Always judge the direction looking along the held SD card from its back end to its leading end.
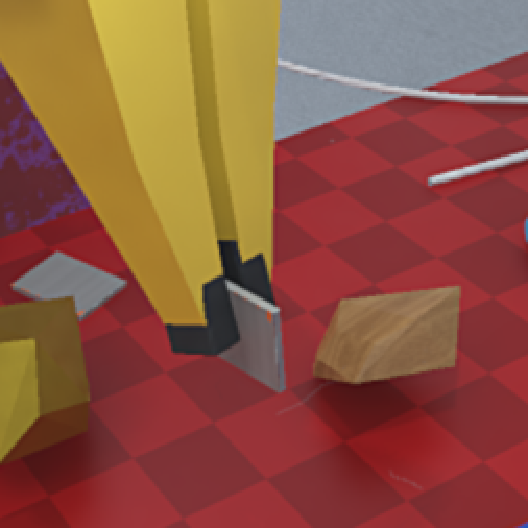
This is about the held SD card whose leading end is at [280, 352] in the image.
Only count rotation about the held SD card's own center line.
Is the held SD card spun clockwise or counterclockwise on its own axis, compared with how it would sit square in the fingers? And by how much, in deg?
clockwise, 10.9°
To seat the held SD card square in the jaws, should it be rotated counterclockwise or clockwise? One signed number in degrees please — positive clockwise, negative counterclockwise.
-10.9
